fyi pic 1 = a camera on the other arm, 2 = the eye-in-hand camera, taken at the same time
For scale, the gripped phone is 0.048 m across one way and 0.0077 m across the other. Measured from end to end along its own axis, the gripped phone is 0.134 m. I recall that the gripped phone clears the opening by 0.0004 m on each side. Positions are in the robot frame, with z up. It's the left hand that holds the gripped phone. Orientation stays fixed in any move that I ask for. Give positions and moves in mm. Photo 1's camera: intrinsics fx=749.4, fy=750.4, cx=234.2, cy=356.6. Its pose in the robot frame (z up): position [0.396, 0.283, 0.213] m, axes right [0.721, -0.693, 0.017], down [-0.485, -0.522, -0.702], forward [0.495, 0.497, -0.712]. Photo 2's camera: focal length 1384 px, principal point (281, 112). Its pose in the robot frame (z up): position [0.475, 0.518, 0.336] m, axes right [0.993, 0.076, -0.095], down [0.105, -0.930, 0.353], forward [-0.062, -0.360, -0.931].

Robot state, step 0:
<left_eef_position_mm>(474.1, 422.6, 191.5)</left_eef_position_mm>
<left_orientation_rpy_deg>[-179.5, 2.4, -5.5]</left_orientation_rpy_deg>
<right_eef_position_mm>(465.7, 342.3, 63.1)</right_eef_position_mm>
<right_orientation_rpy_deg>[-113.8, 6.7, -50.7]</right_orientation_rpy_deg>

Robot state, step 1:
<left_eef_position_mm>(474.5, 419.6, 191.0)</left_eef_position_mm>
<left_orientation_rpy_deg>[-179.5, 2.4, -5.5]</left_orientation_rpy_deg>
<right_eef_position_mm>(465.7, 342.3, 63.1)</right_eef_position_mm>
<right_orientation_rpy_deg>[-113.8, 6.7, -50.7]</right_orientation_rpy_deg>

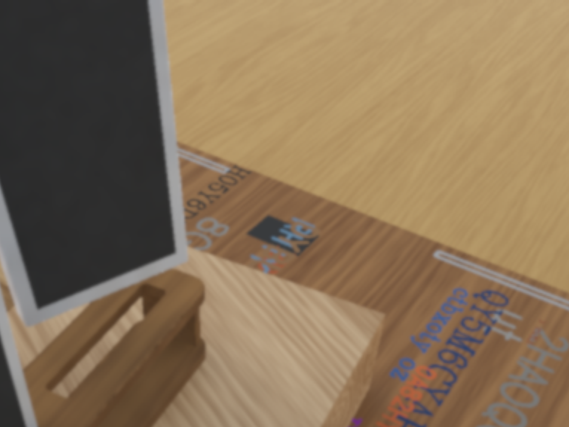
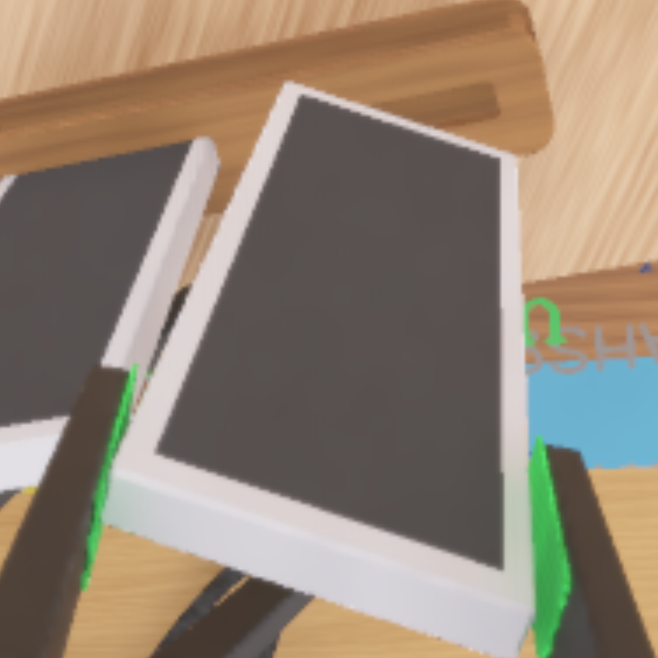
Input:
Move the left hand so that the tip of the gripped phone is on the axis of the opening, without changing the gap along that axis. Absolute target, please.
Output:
(471.5, 416.4, 191.0)
